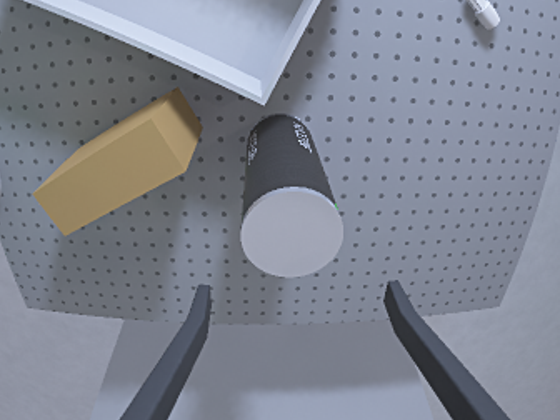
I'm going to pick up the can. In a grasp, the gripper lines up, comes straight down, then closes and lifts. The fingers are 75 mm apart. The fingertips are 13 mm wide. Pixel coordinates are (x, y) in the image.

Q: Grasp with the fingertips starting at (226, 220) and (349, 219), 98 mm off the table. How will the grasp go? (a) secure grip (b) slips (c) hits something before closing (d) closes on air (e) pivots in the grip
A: a
